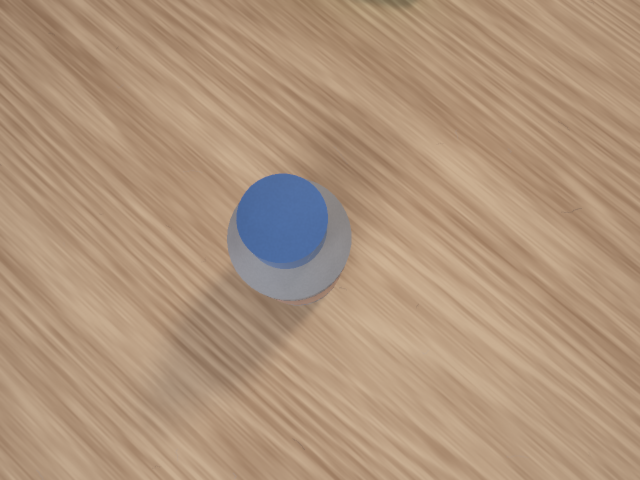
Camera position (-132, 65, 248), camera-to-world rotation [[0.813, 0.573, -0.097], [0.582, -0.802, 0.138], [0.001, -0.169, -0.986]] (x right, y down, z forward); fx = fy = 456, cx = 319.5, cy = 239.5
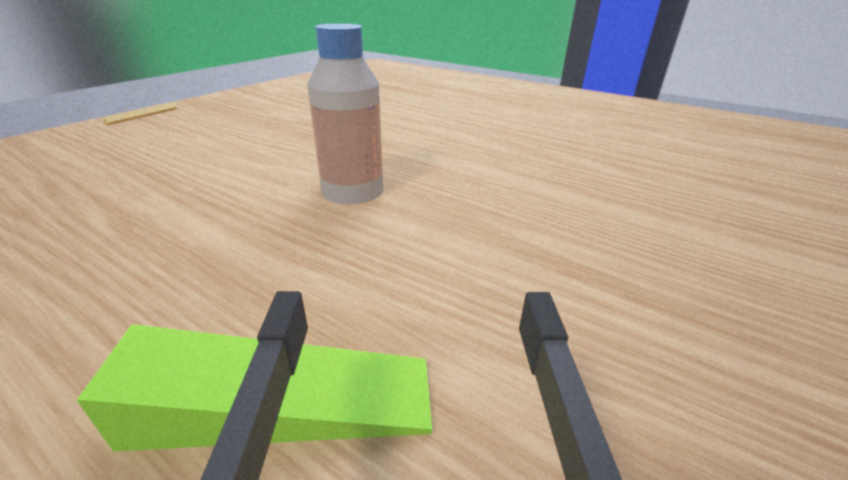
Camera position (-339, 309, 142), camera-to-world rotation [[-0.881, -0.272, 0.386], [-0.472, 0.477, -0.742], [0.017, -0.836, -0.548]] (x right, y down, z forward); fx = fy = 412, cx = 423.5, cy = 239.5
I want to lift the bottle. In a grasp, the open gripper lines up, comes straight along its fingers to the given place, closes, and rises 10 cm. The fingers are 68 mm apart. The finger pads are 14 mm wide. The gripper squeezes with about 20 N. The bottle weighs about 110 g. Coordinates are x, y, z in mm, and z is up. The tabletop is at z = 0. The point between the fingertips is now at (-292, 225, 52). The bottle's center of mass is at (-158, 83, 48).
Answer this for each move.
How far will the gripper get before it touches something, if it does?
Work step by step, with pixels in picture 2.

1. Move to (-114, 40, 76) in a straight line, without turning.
Path of the gripper's tip: (414, 310) to (331, 68)
Height above the table: 52 mm to 76 mm
After 231 mm, a finger hits the bottle at (379, 101).
Answer: About 231 mm
